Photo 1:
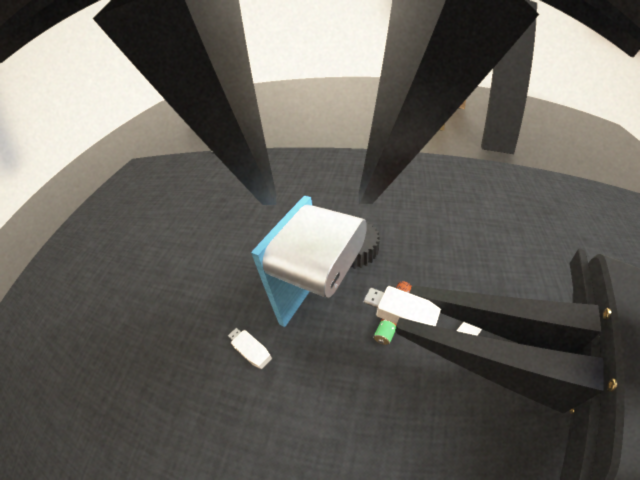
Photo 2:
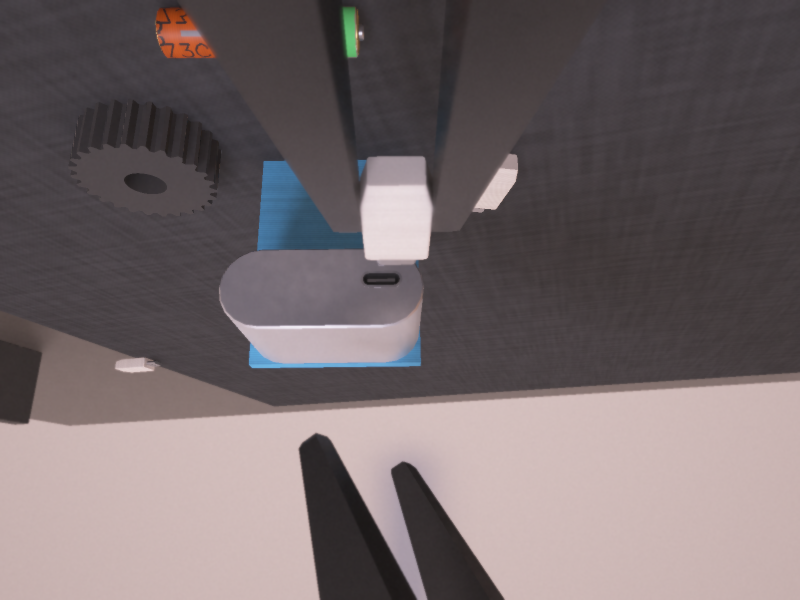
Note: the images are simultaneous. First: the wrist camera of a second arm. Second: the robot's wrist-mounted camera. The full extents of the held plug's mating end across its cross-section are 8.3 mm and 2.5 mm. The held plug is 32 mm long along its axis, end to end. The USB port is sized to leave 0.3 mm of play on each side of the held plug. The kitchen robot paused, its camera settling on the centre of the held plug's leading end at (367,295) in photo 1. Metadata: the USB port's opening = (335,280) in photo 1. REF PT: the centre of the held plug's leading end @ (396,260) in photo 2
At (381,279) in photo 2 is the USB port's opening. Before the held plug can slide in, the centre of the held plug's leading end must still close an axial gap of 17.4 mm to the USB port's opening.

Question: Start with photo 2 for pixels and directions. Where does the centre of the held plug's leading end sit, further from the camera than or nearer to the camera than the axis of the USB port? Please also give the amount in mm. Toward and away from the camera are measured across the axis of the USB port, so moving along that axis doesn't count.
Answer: nearer, 3 mm
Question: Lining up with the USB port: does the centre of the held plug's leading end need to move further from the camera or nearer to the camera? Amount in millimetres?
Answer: further, 3 mm
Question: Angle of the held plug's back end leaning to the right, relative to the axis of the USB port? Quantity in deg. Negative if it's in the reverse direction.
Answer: 0
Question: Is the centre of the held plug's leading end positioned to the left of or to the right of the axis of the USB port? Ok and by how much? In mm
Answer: right, 4 mm
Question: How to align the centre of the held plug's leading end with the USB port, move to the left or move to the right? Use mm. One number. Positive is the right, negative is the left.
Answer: -4
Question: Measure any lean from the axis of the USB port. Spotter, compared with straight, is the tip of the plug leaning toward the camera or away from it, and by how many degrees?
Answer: Toward the camera, 3°
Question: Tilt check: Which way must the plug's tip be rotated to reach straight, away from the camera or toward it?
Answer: The tip must be rotated 3° away from the camera.
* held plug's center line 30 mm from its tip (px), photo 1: (432,319)
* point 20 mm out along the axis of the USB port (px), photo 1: (375,294)
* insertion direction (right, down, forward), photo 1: [-0.87, -0.27, 0.41]
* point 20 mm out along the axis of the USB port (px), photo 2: (378,243)
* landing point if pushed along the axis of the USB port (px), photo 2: (396,289)
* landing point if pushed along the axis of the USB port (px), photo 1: (331,282)
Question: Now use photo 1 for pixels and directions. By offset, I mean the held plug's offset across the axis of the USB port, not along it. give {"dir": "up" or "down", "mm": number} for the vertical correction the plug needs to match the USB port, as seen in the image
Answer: {"dir": "up", "mm": 2}
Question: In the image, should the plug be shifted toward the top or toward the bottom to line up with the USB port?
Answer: Toward the top
